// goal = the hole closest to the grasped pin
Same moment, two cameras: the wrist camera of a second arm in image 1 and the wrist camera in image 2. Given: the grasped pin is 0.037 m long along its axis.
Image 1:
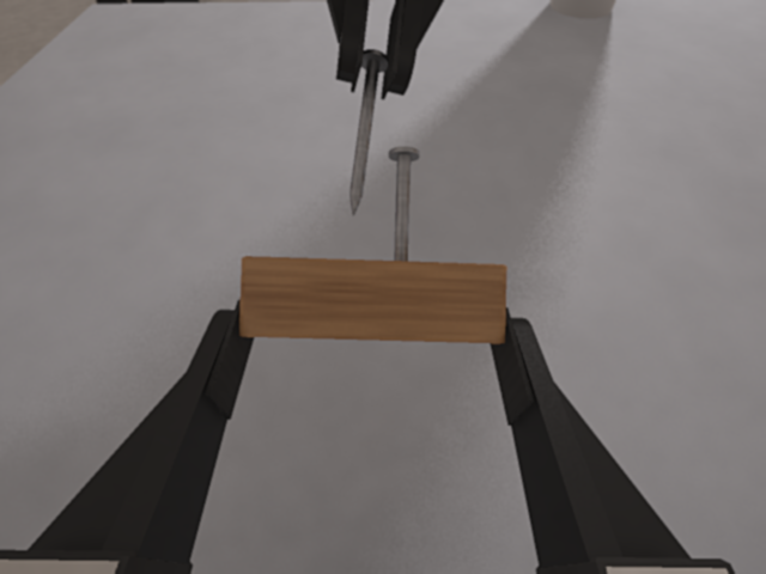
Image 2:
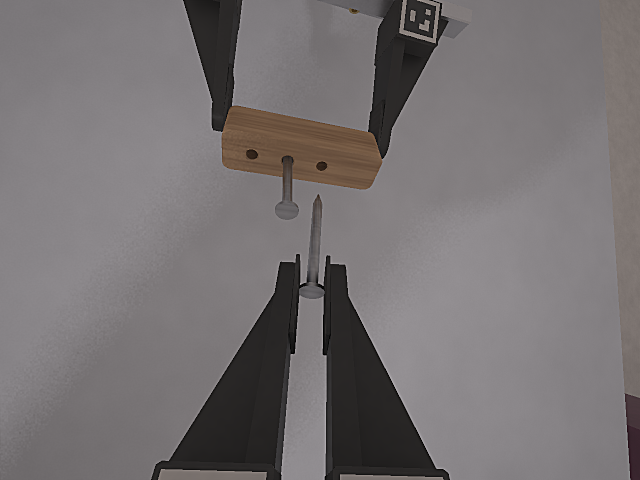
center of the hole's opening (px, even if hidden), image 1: [346, 261]
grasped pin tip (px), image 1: [353, 215]
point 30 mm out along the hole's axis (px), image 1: [350, 125]
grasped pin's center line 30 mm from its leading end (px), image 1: [370, 89]
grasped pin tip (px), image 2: [318, 194]
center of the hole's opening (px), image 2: [321, 167]
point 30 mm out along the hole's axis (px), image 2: [328, 230]
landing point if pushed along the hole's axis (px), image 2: [316, 174]
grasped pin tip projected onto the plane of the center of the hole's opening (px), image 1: [351, 262]

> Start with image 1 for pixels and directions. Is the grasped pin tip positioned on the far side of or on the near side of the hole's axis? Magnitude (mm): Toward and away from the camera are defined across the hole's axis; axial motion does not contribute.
far side, 3.4 mm

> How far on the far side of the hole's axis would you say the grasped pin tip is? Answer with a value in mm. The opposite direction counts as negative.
3.4

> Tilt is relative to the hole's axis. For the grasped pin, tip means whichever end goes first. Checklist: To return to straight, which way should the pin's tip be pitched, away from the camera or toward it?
The tip should be pitched 2° away from the camera.

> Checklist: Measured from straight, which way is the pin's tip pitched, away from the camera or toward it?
The tip is pitched 2° toward the camera.

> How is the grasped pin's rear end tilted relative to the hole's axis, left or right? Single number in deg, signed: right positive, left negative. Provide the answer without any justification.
6

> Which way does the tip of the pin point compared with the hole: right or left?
Left
